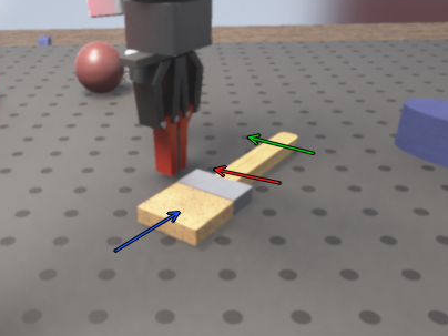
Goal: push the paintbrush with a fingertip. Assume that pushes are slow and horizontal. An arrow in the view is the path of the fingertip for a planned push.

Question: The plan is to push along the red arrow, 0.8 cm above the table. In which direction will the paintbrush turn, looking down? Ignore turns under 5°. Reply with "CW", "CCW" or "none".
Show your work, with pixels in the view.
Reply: The push goes from (279, 182) to (215, 169).
In the view, it goes mostly left.
The center of mass is at (223, 185).
The push's line passes above the center of mass.
Pushing left, above the center of mass, turns it counterclockwise.
Answer: CCW
